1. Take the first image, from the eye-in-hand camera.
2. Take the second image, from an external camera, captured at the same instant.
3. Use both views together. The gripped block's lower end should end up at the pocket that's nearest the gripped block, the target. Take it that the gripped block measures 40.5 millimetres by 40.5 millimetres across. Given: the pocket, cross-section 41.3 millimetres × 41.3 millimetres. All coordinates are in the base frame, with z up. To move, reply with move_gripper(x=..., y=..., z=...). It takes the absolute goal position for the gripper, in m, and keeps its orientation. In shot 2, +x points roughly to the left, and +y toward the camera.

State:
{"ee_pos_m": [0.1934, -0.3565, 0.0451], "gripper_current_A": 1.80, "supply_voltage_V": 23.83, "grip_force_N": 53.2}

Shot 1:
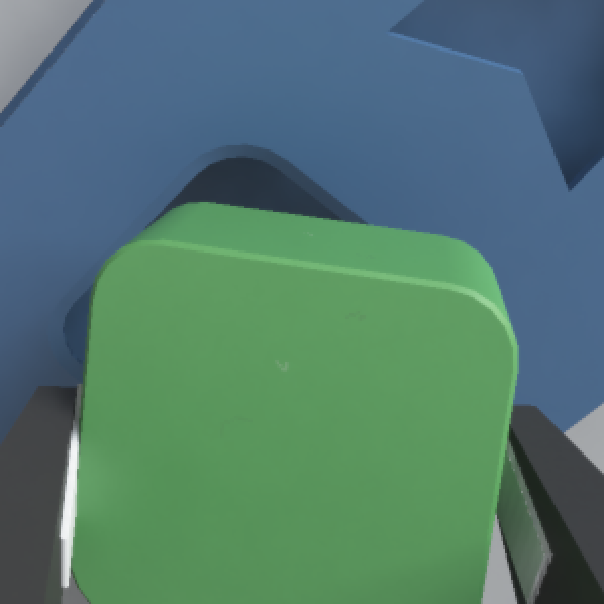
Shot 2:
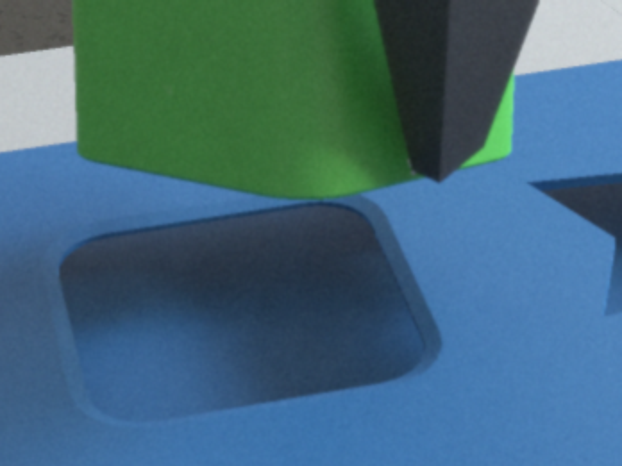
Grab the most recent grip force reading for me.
53.2 N
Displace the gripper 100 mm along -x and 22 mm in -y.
move_gripper(x=0.0934, y=-0.3785, z=0.0451)
